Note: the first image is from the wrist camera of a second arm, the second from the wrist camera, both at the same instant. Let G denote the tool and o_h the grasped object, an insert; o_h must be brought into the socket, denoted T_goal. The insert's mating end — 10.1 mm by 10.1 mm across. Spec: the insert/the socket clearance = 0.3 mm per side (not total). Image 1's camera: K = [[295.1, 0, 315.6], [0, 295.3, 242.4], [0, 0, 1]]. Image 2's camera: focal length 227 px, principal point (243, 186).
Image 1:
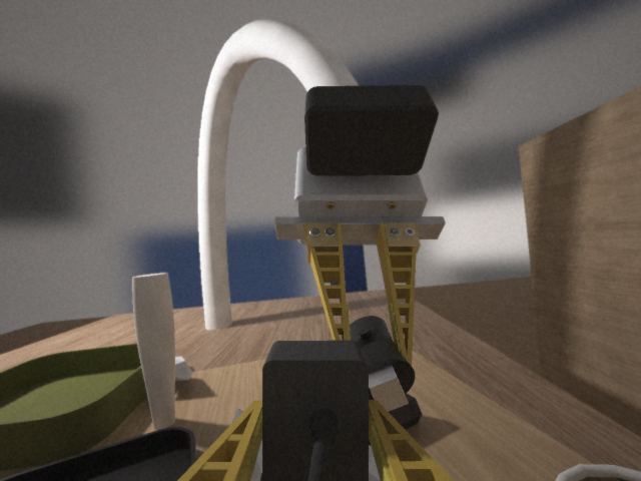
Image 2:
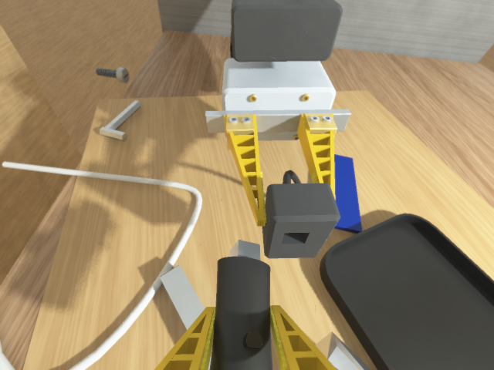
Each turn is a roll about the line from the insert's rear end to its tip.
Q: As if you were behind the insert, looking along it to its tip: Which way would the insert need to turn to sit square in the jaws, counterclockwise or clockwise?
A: Counterclockwise

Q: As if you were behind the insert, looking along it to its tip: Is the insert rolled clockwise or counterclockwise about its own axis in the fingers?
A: Clockwise

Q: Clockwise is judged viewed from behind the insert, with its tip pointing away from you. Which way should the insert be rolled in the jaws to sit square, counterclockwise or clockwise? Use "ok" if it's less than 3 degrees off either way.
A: Counterclockwise
